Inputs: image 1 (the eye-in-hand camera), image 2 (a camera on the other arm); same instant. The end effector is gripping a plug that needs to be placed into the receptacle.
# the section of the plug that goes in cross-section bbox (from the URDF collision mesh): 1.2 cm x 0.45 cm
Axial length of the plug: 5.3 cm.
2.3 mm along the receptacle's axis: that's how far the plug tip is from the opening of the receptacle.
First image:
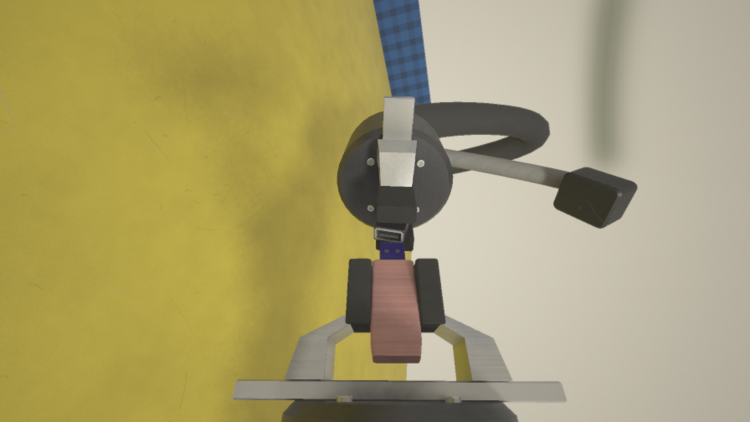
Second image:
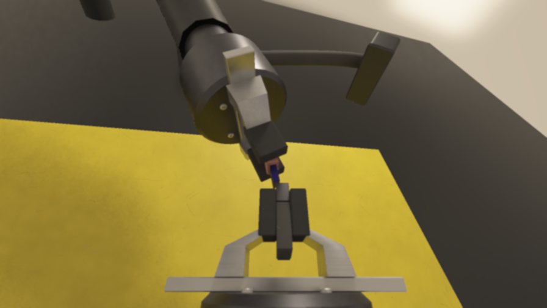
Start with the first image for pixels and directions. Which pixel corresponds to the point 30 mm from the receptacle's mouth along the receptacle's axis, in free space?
(373, 277)
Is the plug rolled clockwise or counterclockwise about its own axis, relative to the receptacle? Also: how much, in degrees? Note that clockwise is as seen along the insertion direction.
0 degrees
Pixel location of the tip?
(391, 244)
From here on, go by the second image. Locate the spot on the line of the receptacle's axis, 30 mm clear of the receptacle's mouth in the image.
(280, 156)
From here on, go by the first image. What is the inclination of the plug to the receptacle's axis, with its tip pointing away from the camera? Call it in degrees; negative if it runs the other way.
-9
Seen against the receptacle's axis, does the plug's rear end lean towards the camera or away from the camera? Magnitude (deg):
away, 9 degrees
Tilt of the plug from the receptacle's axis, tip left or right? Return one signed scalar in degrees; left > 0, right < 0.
16
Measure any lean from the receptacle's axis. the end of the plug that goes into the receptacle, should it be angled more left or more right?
right
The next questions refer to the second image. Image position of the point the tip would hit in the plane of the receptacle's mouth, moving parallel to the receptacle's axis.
(276, 187)
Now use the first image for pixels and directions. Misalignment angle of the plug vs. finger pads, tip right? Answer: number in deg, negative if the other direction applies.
0
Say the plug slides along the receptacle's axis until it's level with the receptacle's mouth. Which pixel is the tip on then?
(392, 242)
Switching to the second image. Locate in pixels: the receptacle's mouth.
(282, 189)
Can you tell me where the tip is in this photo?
(276, 184)
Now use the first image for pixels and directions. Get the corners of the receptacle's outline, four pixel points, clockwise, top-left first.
(376, 229), (401, 233), (400, 241), (376, 237)
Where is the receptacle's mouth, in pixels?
(388, 235)
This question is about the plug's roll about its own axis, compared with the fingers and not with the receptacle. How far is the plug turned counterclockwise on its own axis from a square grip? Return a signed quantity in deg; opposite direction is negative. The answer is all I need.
0
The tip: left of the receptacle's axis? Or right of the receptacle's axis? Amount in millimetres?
right, 2.9 mm
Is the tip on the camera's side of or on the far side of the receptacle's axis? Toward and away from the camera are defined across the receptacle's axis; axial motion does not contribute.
far side
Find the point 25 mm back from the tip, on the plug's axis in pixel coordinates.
(393, 289)
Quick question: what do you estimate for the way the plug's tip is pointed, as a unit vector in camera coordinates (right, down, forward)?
[0.01, -0.68, 0.73]
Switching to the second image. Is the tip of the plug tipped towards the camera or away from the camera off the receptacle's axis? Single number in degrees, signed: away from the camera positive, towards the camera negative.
14
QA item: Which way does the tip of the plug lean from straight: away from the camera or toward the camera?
The tip leans 14° away from the camera.
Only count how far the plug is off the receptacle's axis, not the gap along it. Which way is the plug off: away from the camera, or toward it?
toward
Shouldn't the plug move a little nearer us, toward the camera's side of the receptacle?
No
